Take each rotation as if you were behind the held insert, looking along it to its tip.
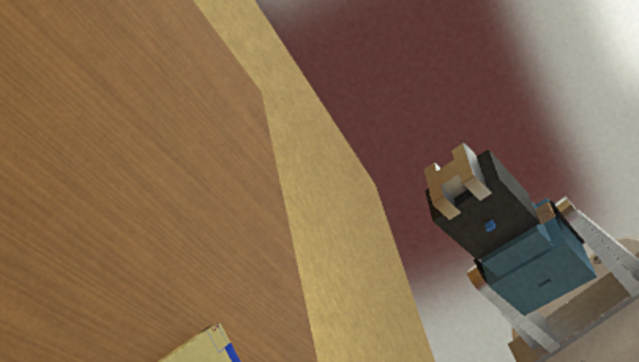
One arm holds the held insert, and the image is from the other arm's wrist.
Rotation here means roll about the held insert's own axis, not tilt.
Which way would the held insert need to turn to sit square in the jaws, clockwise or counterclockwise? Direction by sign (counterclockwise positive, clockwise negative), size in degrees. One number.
-9
